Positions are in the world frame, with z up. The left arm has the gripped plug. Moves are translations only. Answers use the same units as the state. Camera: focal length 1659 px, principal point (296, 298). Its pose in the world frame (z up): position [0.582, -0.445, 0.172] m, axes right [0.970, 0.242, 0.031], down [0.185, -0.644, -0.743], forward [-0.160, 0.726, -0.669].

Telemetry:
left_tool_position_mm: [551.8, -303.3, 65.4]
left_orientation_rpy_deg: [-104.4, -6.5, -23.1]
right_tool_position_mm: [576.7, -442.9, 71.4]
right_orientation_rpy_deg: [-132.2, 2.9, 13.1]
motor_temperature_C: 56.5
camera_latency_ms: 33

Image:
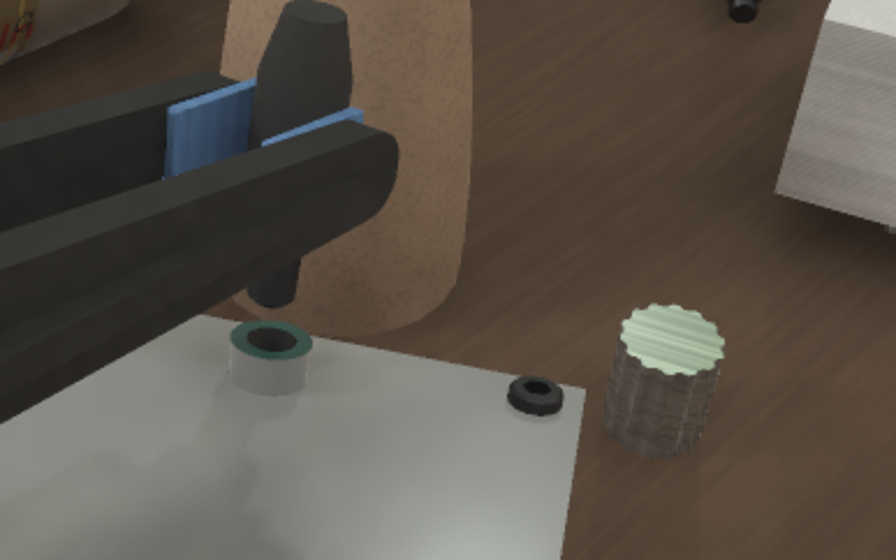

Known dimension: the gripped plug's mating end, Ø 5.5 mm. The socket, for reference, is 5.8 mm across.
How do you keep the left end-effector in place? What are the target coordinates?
[551.8, -303.3, 65.4]

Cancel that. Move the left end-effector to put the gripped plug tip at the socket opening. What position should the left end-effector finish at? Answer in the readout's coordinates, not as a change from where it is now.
[552.9, -306.7, 62.6]
